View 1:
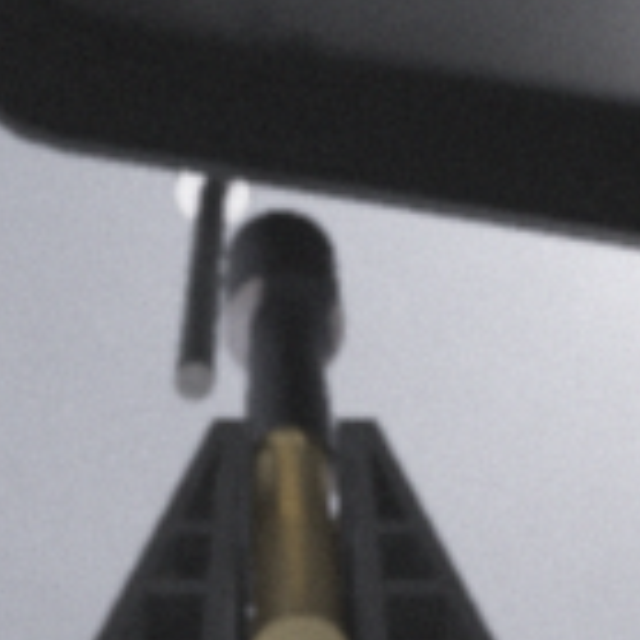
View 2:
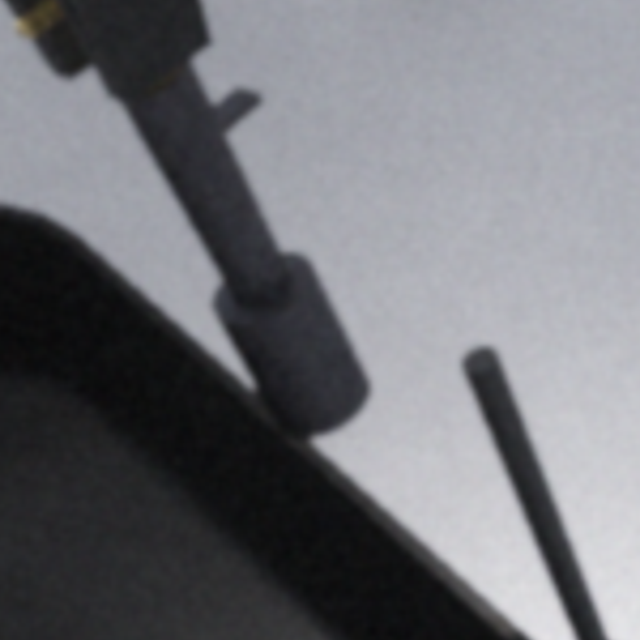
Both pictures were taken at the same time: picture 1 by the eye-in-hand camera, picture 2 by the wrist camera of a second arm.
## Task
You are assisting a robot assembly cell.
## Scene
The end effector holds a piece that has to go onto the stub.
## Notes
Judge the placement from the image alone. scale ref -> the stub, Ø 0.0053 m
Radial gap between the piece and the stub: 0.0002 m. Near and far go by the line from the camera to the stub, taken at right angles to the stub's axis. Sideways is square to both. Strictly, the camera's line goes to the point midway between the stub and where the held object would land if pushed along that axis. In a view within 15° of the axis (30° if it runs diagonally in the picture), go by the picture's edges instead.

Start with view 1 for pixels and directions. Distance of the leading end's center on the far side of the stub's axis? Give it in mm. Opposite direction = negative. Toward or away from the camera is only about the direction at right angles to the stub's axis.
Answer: -18
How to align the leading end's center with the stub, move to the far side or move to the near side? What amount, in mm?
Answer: Far side, 18 mm
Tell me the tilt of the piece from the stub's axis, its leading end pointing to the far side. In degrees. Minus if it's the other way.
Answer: +1
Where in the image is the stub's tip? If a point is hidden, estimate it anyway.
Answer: (194, 382)
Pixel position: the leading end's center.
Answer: (280, 260)
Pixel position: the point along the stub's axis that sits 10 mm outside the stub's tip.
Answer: (190, 420)
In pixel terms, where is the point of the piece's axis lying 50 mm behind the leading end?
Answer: (290, 462)
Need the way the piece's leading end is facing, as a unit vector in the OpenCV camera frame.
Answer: [-0.03, -0.38, 0.92]
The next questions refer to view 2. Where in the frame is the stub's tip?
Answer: (479, 359)
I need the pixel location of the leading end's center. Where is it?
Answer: (323, 402)
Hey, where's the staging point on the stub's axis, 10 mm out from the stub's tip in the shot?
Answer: (456, 302)
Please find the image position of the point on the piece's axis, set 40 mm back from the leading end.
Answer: (196, 159)
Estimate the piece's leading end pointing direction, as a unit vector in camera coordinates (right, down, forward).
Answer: [0.27, 0.74, 0.62]
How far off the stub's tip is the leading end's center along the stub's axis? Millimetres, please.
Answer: 3 mm
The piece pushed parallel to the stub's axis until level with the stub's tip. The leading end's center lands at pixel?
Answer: (330, 417)
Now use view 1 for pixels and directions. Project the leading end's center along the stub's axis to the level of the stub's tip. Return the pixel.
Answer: (280, 251)
